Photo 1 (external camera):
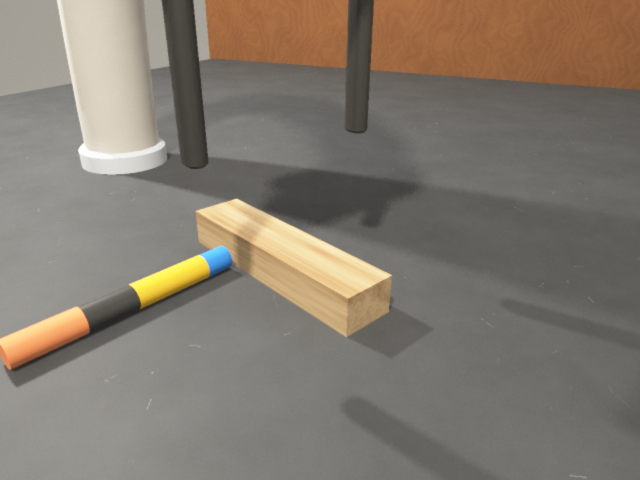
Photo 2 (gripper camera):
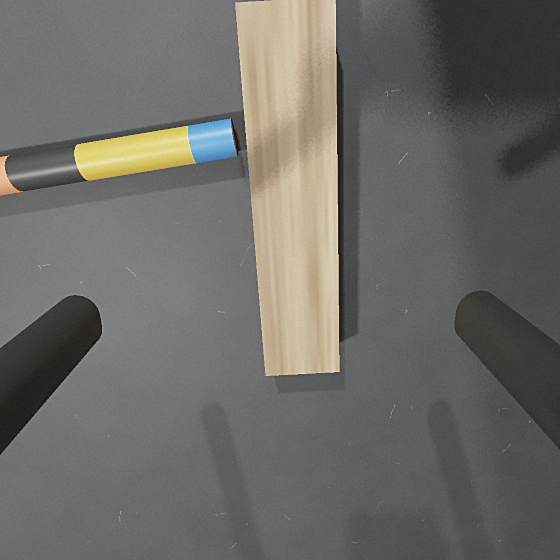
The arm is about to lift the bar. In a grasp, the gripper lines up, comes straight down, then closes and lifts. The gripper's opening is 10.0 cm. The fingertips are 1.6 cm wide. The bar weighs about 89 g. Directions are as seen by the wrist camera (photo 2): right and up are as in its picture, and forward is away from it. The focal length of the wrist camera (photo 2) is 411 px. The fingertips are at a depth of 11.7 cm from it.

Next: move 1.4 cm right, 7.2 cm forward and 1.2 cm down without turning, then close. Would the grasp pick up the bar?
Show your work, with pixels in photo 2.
Open fingertips: (201, 330) and (418, 327)
Their height above the table: 3.0 cm
Way in: clear.
Between the pads: nothing. They close 0.5 cm short of it.
Answer: No.

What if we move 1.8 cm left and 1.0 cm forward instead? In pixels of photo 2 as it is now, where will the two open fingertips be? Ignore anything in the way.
(58, 315) and (382, 311)

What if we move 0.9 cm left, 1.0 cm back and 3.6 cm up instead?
(52, 185) and (432, 181)

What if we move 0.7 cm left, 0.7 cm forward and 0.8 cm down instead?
(90, 341) and (419, 337)

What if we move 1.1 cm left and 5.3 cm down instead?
(66, 504) and (416, 500)

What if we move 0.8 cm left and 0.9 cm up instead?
(76, 286) and (426, 282)

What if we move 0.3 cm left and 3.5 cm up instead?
(93, 195) and (442, 192)

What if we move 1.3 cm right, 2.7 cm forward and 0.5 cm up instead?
(174, 297) and (457, 294)
